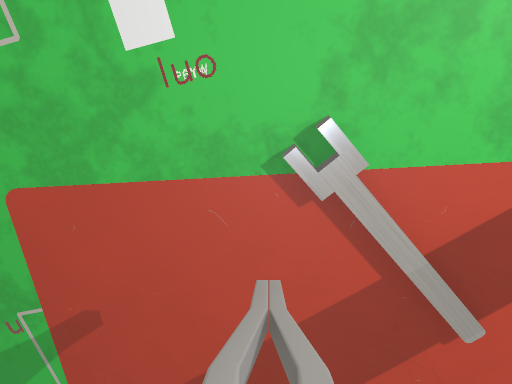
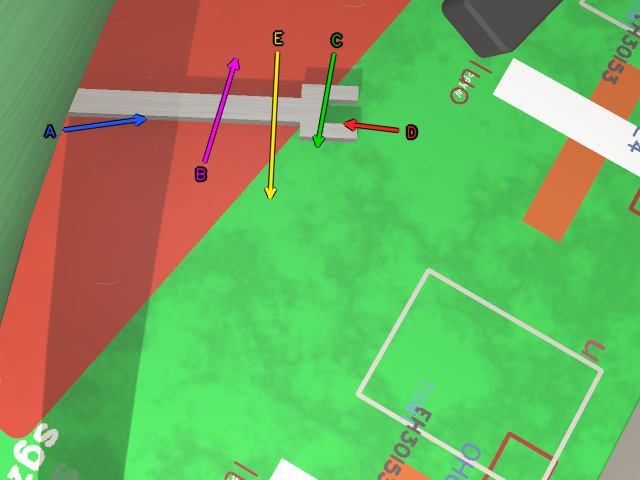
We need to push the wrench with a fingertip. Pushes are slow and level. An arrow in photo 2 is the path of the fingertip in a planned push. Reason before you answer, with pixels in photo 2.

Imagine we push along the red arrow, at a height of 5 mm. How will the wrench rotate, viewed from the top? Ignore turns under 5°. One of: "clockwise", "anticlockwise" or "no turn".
Center of mass: [223, 108]
Path: [397, 130] to [346, 124]
The line of the push goes through the center of mass.
That leaves almost no lever to turn it.
Answer: no turn
